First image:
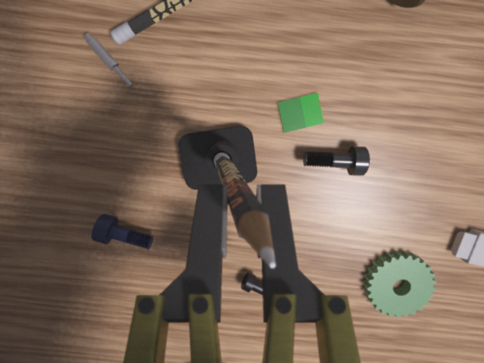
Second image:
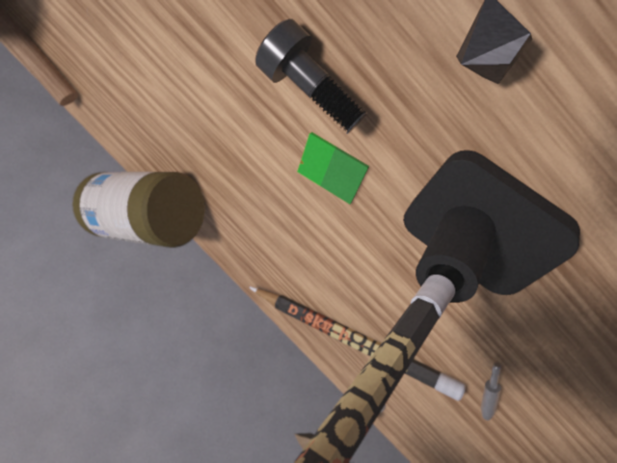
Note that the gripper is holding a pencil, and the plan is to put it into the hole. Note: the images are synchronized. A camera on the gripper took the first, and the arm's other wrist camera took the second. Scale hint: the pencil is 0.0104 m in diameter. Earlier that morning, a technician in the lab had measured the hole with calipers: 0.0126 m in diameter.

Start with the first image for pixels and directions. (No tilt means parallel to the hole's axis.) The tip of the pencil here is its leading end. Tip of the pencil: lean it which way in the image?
Right
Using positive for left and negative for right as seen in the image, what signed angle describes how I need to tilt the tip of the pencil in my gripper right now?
-8°
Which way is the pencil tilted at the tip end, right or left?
Left
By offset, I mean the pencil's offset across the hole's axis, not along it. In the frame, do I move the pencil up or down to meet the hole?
down
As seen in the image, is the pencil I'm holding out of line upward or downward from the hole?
upward
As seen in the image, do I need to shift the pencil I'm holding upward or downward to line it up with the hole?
downward
